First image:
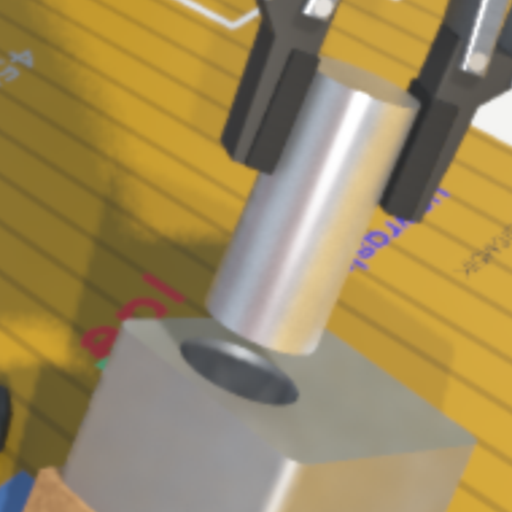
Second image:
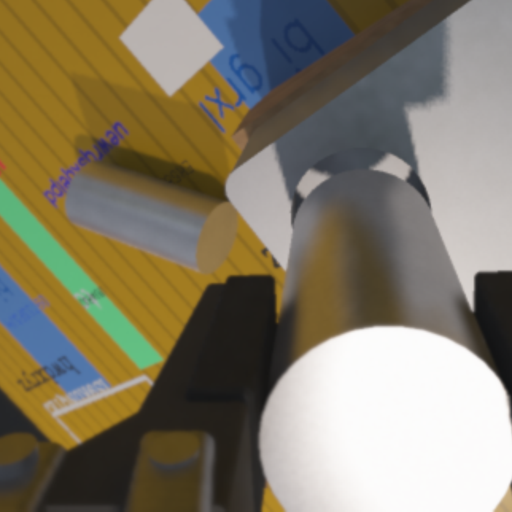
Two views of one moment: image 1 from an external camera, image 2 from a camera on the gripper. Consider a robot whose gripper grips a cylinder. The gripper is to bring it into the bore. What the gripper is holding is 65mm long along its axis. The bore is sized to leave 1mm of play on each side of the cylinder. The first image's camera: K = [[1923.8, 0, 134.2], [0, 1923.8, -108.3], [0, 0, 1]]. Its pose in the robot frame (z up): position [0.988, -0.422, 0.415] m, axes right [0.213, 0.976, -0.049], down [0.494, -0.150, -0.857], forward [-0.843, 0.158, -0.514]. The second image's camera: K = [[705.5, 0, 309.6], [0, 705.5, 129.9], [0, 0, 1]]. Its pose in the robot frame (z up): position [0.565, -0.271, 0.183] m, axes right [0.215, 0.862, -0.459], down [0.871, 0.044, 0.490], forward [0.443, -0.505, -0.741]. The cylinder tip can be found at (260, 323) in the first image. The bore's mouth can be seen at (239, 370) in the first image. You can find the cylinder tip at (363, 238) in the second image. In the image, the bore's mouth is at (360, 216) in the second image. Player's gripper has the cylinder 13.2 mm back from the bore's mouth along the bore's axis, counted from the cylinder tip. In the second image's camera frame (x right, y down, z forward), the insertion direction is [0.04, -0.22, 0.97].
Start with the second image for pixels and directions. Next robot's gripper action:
It's lined up and straight, so slide it straight in.
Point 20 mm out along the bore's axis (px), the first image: (269, 298)
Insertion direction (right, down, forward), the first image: [-0.36, 0.92, 0.15]
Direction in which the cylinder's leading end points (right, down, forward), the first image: [-0.37, 0.92, 0.14]
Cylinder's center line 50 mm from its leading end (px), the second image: (379, 372)
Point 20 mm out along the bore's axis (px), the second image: (363, 251)
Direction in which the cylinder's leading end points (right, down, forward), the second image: [0.03, -0.21, 0.98]
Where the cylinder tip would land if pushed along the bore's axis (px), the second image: (361, 216)
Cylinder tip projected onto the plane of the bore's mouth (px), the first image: (240, 370)
